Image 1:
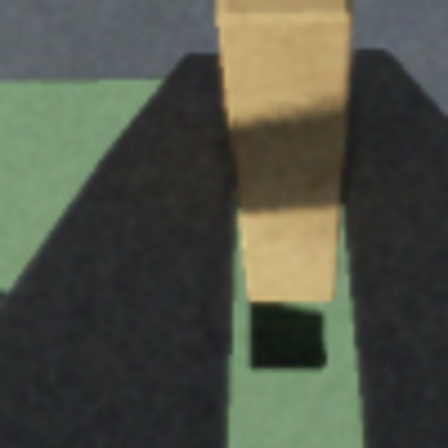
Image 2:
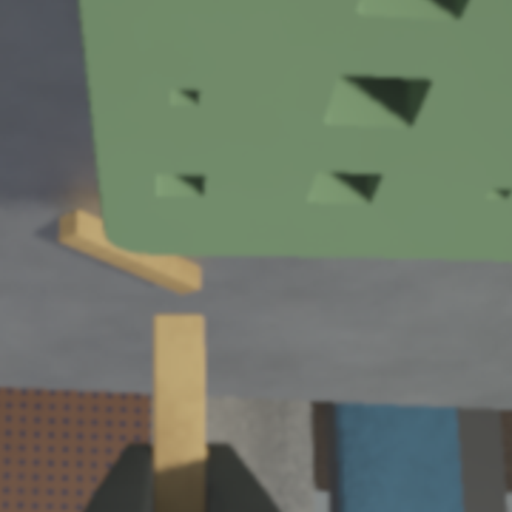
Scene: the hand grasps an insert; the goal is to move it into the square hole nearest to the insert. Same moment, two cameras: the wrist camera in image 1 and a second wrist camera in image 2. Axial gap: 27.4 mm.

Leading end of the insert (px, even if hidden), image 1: [291, 261]
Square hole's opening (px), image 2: [180, 186]
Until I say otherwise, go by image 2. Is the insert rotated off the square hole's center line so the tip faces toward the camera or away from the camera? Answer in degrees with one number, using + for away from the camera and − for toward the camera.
0
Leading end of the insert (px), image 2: [178, 321]
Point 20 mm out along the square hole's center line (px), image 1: [284, 280]
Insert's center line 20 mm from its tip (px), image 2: [178, 430]
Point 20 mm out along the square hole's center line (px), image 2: [181, 284]
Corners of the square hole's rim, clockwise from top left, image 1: [247, 294], [324, 293], [326, 369], [248, 370]
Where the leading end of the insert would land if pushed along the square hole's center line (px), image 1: [293, 334]
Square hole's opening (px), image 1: [286, 331]
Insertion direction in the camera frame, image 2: [0.00, -0.96, 0.27]
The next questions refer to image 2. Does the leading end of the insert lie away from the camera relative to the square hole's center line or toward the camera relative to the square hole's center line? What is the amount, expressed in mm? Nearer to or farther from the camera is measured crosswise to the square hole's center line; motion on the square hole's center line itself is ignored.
0 mm
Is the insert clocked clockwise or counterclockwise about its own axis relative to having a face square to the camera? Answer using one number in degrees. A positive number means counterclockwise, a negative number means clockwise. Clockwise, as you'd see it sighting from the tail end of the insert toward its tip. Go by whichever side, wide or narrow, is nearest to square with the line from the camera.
-1
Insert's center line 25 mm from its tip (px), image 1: [289, 171]
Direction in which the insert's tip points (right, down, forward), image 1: [0.06, 0.48, 0.88]
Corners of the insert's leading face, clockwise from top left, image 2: [156, 314], [200, 314], [198, 328], [156, 328]
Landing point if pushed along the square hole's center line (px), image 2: [176, 185]
